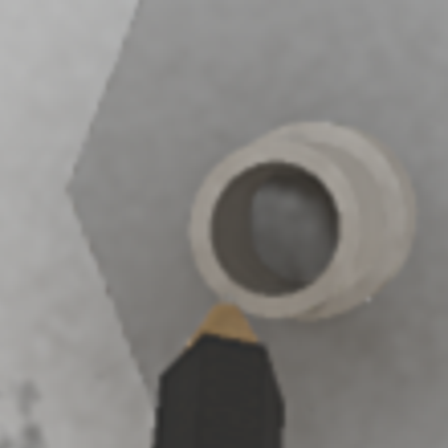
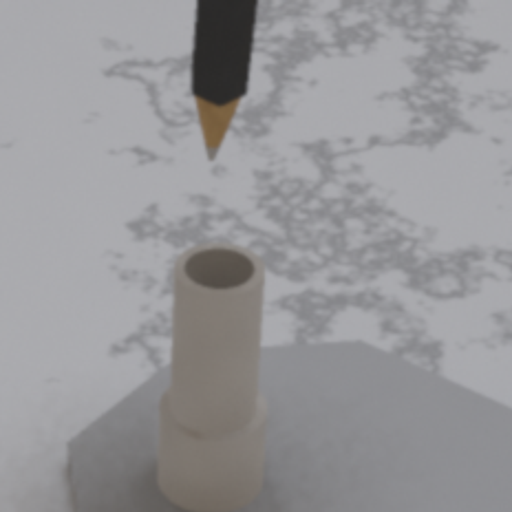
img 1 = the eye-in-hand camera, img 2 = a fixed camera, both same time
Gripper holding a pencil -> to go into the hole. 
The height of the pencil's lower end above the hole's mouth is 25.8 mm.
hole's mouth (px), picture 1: (274, 229)
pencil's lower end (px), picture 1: (226, 298)
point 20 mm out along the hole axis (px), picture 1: (248, 235)
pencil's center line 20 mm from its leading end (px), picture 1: (221, 390)
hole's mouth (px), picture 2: (219, 268)
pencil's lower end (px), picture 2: (211, 159)
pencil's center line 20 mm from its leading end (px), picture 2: (219, 81)
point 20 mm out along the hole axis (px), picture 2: (223, 173)
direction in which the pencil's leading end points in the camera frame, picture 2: [0.00, 0.48, 0.87]
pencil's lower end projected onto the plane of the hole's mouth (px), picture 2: (206, 283)
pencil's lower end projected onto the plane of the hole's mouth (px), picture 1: (262, 285)

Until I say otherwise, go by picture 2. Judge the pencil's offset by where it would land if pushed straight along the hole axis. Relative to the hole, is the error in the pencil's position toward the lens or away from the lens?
Toward the lens

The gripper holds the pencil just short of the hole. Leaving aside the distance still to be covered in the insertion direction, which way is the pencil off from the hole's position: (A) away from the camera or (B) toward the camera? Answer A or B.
B

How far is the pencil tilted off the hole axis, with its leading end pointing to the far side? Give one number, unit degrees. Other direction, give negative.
19

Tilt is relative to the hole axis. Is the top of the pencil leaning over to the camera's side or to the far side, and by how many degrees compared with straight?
To the camera's side, 19 degrees.

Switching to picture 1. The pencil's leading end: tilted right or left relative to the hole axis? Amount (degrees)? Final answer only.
left, 6°
